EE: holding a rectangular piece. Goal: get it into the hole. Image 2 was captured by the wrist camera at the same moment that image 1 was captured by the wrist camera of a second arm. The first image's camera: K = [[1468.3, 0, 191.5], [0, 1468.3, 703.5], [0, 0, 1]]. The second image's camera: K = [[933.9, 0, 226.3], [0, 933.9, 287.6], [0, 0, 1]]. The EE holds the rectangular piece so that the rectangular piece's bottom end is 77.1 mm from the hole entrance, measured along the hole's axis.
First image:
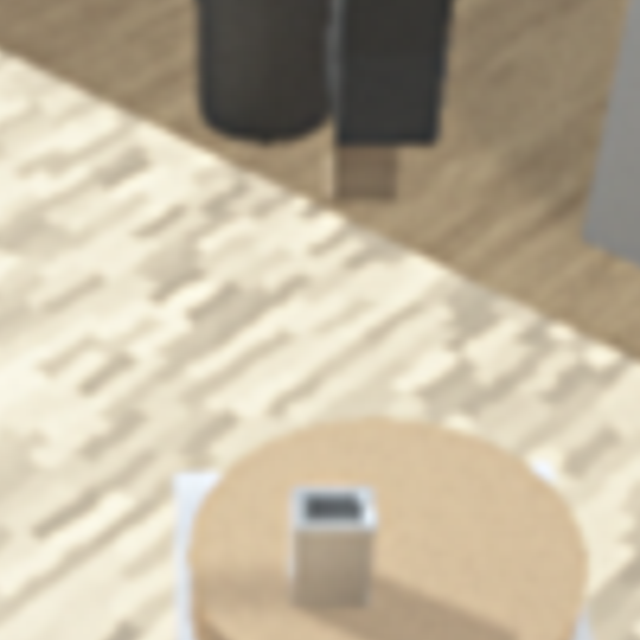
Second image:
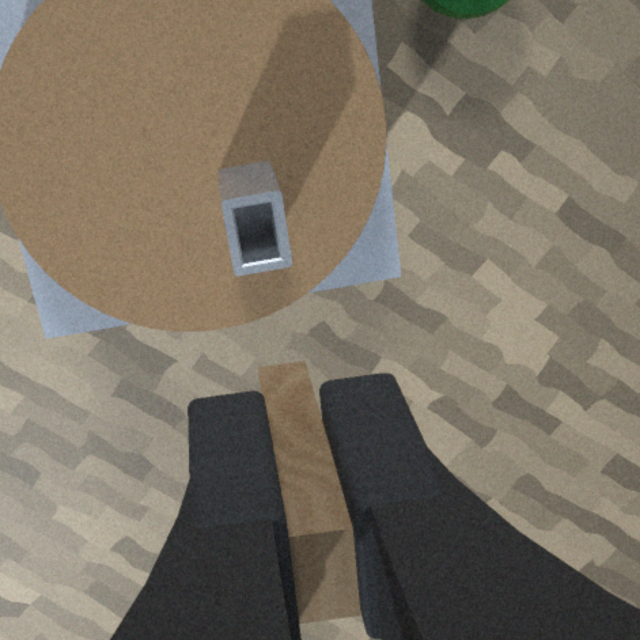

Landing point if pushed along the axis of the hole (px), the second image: (250, 228)
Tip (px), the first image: (362, 190)
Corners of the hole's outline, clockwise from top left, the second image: (233, 209), (271, 202), (280, 258), (243, 264)
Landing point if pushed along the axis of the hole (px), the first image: (340, 502)
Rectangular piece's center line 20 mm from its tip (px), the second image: (303, 478)

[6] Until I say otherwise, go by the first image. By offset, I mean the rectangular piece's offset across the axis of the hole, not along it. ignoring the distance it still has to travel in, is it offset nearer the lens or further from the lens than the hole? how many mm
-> further from the lens, 1.5 mm

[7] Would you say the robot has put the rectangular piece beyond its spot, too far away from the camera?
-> Yes

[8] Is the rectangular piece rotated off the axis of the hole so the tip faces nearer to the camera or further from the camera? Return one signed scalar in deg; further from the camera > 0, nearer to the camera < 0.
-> 0
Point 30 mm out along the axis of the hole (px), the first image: (341, 400)
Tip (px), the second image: (285, 399)

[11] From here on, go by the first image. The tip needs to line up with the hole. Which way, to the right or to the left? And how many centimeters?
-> 0.14 cm left

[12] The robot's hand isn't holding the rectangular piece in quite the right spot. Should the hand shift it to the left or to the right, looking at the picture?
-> It should shift it to the left.
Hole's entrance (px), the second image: (257, 234)
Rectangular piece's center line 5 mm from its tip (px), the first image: (364, 165)
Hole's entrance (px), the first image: (334, 507)
